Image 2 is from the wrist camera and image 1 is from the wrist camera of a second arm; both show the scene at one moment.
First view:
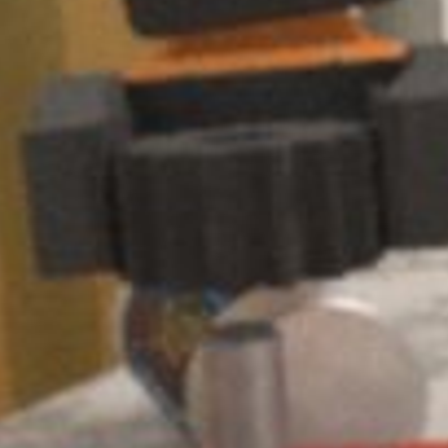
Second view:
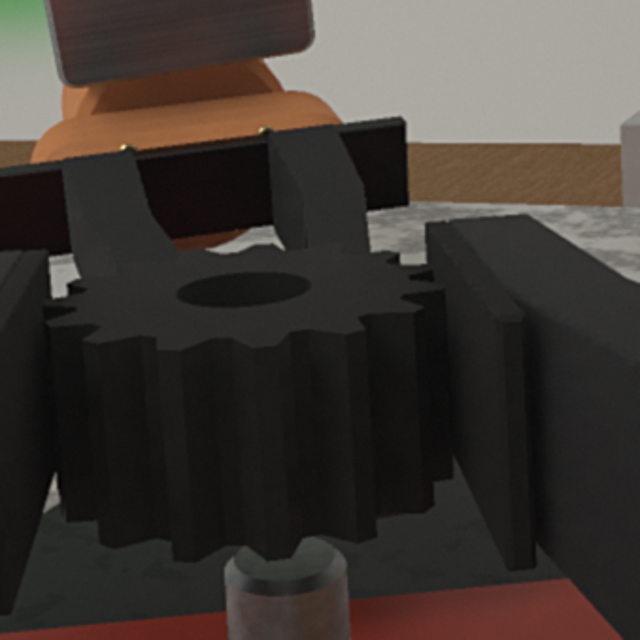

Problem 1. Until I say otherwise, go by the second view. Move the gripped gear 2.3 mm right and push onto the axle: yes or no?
Yes. It's already straight, so go ahead.

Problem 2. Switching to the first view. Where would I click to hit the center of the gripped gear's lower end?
[251, 267]

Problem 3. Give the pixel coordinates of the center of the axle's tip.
[240, 327]

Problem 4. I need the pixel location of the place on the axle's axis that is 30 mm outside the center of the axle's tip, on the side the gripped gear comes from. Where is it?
[224, 125]

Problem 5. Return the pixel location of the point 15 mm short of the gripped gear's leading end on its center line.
[243, 164]

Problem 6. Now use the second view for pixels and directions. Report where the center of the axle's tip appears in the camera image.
[284, 556]

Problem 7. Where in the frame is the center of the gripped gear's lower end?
[256, 472]

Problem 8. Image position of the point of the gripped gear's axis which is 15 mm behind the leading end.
[246, 327]

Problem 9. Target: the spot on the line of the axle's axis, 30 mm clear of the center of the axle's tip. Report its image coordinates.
[265, 268]

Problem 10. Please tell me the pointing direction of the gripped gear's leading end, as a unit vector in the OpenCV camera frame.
[0.06, 0.99, 0.11]

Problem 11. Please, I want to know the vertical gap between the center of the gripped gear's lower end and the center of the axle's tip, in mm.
9.1 mm

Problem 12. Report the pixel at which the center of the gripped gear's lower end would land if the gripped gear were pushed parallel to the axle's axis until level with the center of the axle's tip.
[261, 558]

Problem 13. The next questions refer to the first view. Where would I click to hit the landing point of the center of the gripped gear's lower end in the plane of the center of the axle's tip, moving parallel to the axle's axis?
[255, 326]

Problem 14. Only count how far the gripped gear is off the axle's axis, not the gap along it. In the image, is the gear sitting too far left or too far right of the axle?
Right

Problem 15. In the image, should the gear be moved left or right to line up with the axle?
Left
